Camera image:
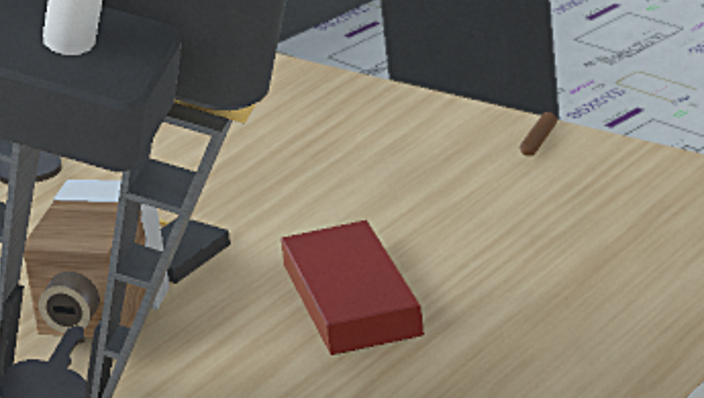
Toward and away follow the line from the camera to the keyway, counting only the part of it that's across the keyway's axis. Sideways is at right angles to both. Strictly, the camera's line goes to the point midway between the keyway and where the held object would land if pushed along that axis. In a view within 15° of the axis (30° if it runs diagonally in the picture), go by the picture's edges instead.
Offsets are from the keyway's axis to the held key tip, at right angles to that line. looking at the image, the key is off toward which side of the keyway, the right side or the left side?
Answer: the right side
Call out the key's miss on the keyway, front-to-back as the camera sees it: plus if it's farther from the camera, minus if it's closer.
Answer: -5 mm
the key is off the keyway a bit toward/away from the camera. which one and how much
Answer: toward, 5 mm
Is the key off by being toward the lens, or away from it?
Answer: Toward the lens, 5 mm.
